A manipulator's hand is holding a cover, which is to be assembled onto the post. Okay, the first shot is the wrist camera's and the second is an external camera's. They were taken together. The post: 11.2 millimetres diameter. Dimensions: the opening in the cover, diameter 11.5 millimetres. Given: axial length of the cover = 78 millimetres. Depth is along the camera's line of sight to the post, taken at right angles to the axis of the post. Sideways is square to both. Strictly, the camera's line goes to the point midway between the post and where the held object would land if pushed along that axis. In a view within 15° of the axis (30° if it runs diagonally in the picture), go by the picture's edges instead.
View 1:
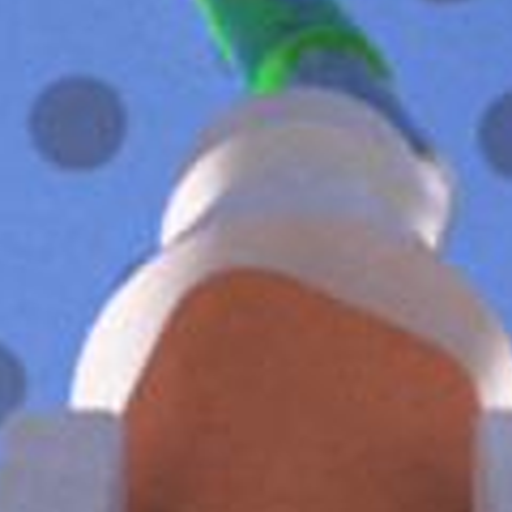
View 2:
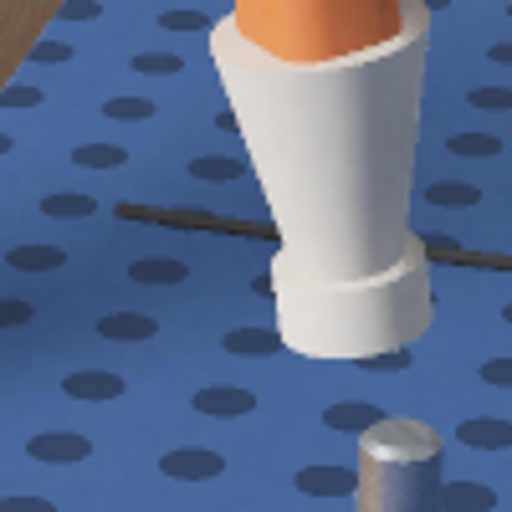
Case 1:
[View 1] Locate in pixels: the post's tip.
(396, 205)
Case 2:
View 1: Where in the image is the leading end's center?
(298, 210)
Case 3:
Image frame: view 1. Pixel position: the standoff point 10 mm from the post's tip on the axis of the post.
(416, 236)
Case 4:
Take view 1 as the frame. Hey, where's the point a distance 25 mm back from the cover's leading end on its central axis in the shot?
(298, 324)
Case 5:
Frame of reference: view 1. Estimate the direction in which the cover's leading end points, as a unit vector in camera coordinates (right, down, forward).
[0.00, -0.25, 0.97]
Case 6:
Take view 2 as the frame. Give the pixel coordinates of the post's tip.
(401, 433)
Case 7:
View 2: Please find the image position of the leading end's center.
(356, 325)
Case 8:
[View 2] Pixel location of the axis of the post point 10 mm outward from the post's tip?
(404, 366)
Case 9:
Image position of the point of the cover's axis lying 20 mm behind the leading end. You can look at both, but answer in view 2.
(339, 189)
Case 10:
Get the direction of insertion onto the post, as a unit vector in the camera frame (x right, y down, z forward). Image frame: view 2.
[0.00, 0.87, 0.49]
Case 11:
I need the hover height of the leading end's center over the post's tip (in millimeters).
12.0 mm
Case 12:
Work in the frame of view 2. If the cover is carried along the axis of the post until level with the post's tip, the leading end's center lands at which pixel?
(354, 404)
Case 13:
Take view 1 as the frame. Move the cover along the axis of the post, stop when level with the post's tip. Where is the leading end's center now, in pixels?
(280, 175)
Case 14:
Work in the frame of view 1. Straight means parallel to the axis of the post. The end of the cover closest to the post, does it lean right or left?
It leans right.
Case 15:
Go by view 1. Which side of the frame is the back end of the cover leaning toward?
Left
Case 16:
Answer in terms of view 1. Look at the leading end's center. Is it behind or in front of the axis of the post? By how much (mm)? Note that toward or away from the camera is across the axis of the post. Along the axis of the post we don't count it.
In front, 7.3 mm
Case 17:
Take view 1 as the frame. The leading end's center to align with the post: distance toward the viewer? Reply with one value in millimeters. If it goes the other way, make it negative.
-7.3
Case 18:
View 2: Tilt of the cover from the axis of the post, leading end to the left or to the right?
Right
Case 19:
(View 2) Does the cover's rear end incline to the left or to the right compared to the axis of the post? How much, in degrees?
Left, 8.2 deg
